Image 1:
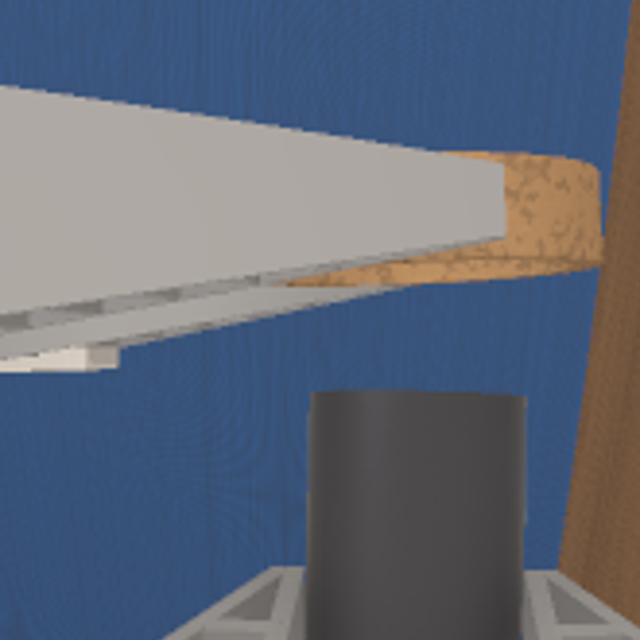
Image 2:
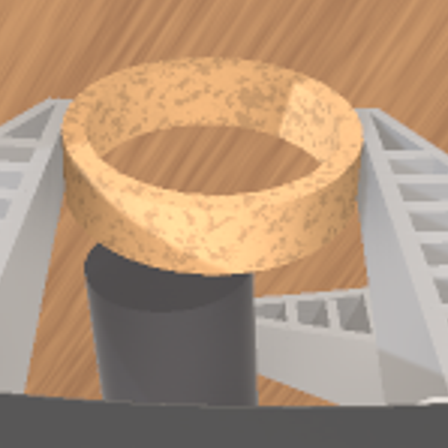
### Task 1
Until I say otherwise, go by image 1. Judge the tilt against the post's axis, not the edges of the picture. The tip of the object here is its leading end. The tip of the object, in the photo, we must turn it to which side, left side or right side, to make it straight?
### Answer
left
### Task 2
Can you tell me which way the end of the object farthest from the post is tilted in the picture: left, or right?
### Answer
Left
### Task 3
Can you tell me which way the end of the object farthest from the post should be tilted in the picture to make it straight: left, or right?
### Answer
Right
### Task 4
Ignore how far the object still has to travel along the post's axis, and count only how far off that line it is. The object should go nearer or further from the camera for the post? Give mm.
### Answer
Further, 6.9 mm.
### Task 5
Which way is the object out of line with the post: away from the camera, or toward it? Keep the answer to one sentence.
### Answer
It is out of line toward the camera.
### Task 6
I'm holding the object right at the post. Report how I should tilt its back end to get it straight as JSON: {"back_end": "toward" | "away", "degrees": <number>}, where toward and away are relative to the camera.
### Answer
{"back_end": "away", "degrees": 4.2}
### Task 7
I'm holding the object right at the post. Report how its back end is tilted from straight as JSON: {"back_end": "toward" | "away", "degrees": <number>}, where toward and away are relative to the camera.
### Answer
{"back_end": "toward", "degrees": 4.2}
